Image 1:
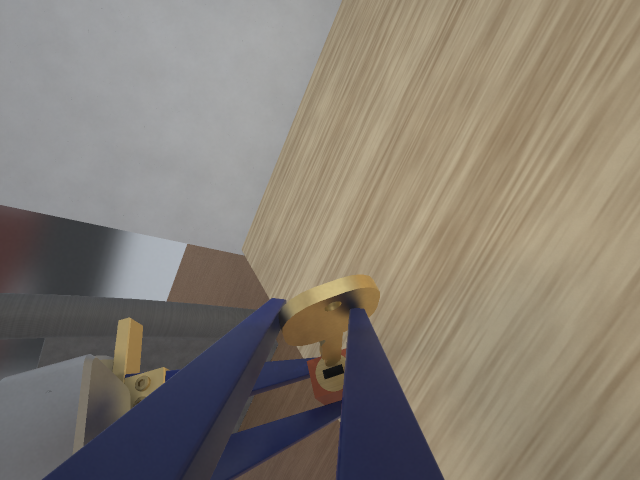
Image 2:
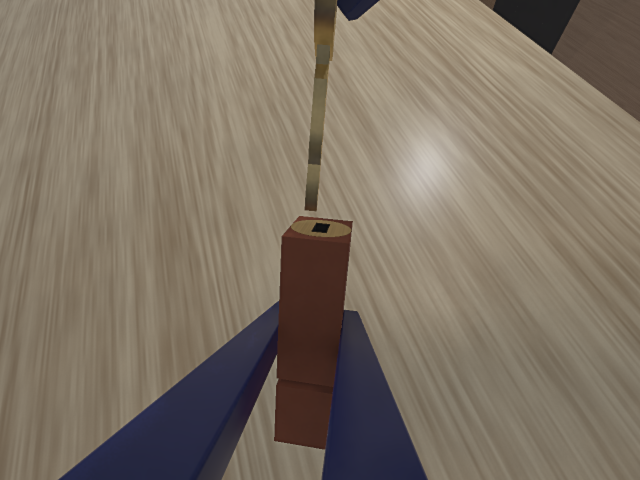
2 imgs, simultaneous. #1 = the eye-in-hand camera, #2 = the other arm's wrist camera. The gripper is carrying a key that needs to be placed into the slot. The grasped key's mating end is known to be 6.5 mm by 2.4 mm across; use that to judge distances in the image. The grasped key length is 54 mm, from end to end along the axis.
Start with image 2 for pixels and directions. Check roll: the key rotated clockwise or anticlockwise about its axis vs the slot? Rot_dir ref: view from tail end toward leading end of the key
Anticlockwise
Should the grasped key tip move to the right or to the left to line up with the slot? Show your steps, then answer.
Leading end at (310, 210), slot at (321, 227)
Gap along the axis ≈ 3.4 mm
Pushed straight in, it lands at (309, 226)
Its miss has a component of 11.5 px to the left
Scale that way ≈ 4.86 px/mm
Offset = 11.5 / 4.86 = 2.4 mm
=> Right
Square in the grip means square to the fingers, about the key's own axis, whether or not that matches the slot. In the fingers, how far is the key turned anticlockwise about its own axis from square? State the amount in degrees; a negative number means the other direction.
29
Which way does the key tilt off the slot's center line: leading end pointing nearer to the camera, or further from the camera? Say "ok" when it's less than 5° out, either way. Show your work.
If it were straight, the key would be seen about 77° from end-on
It's seen about 86° from end-on
Its tail end leans 86 - 77 = 9° further from the camera, so its leading end points nearer to the camera
=> Nearer
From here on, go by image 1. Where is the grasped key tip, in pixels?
(330, 362)
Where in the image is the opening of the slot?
(333, 371)
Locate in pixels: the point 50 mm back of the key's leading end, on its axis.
(330, 298)
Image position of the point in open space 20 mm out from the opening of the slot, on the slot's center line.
(323, 358)
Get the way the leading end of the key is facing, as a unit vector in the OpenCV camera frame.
[0.02, 0.60, 0.80]
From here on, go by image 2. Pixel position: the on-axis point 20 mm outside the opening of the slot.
(328, 125)
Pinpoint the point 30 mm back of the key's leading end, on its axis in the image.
(323, 53)
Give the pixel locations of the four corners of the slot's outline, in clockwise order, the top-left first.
(316, 222), (330, 224), (326, 233), (310, 231)
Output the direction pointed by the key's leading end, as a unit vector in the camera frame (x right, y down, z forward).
[-0.09, 0.99, 0.14]
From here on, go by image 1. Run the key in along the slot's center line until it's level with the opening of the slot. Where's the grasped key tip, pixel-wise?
(331, 364)
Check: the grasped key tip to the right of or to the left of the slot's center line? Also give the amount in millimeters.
Left, 0.5 mm
